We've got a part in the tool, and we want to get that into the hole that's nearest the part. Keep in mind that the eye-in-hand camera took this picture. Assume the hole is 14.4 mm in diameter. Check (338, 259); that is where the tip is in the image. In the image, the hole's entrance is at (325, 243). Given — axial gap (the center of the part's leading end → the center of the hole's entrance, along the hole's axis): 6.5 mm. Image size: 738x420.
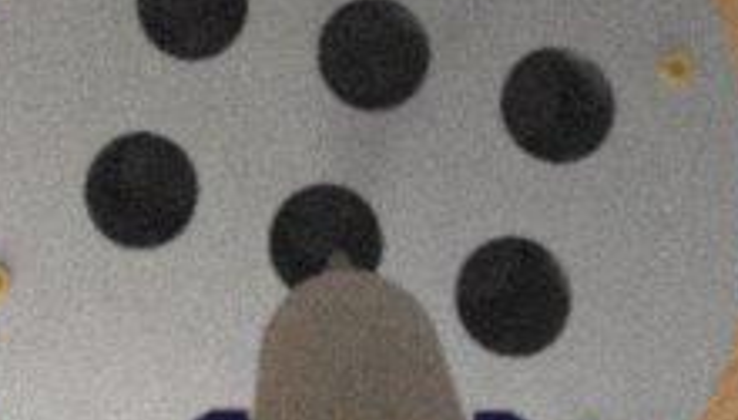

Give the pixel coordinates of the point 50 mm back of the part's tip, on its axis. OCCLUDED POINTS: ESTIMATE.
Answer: (351, 371)

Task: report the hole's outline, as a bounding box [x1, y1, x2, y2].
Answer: [268, 183, 383, 303]

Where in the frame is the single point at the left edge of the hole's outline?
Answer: (267, 243)

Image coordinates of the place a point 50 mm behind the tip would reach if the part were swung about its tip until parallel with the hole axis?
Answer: (351, 330)

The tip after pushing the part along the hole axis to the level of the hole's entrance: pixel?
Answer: (337, 252)

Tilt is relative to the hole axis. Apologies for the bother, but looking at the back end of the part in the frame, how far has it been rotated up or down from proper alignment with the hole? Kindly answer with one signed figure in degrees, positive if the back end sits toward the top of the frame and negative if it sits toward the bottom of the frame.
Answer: -4°

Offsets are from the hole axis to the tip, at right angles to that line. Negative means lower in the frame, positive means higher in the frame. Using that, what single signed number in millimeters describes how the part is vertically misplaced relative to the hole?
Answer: -1 mm

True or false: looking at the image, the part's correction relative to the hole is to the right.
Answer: False
